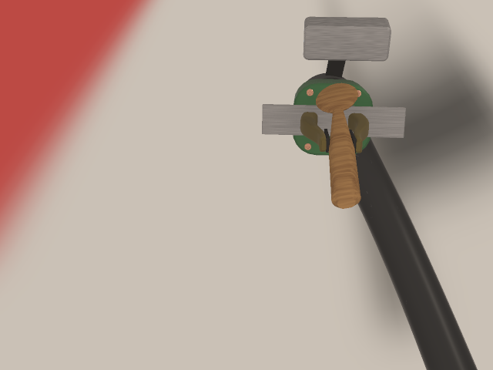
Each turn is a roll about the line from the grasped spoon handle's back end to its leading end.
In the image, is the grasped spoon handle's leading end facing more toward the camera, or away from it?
toward

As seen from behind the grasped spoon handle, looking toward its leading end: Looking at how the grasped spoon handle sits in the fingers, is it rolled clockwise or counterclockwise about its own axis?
clockwise

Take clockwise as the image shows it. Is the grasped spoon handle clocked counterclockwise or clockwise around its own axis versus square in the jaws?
counterclockwise

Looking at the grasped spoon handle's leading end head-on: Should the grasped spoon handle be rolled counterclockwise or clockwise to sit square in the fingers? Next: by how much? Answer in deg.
14.4° clockwise

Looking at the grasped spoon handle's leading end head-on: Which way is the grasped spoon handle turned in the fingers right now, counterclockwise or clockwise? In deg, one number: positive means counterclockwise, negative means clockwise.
14.4
